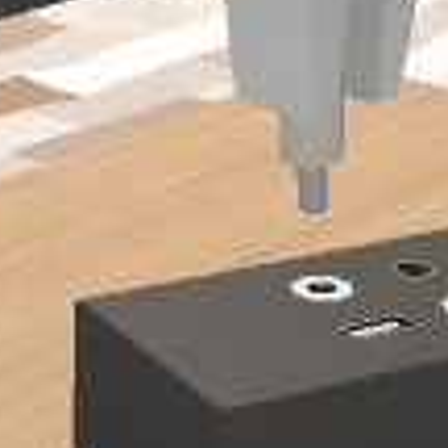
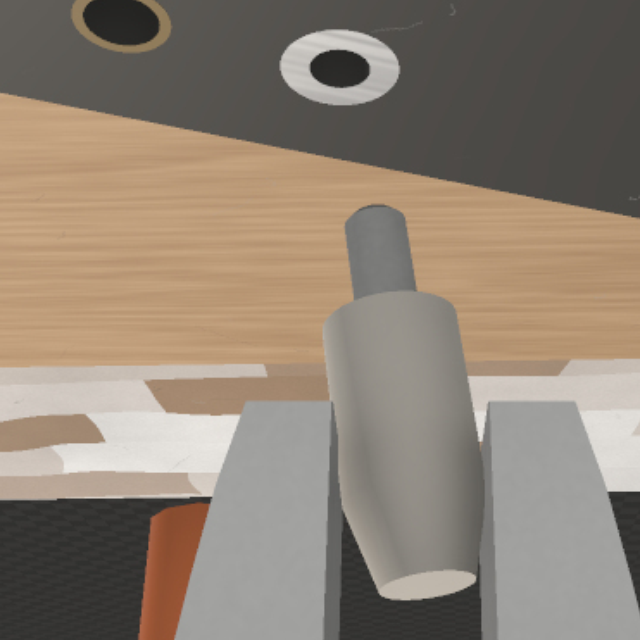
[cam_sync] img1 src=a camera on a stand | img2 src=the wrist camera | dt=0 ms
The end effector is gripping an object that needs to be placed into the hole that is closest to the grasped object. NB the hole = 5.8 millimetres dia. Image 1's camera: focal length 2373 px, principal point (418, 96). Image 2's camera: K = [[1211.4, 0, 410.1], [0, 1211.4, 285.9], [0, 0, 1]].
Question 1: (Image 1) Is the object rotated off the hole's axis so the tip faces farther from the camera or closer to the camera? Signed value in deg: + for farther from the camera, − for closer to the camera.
7

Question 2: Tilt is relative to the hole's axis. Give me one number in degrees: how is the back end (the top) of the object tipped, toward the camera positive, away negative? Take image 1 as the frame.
+7°

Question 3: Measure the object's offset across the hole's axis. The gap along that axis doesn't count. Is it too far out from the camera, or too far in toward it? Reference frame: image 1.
Too far in toward the camera, 3 mm.

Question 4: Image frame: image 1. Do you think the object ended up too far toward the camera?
Yes

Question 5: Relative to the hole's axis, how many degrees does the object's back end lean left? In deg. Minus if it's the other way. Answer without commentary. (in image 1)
4

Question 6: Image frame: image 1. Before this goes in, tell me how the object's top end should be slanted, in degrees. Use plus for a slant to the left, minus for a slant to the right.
-4°

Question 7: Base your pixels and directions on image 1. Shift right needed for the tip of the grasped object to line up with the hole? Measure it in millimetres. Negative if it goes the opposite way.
2

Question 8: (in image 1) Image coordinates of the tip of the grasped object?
(313, 209)

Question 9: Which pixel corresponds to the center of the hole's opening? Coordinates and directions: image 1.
(321, 288)

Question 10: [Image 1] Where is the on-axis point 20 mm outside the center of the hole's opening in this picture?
(327, 185)

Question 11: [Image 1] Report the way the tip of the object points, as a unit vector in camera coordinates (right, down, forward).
[0.00, 0.91, 0.42]

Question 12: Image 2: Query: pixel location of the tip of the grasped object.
(373, 216)

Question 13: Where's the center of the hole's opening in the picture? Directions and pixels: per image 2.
(339, 68)

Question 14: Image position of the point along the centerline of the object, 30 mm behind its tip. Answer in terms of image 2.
(421, 540)

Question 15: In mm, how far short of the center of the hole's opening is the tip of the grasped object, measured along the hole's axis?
16 mm

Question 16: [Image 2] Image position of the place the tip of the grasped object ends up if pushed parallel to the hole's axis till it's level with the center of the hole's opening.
(376, 71)

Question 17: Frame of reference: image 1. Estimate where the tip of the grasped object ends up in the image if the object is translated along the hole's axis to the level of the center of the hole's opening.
(308, 292)

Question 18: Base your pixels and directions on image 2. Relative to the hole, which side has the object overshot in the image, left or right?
Right

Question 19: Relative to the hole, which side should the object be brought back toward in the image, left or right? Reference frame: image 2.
Left
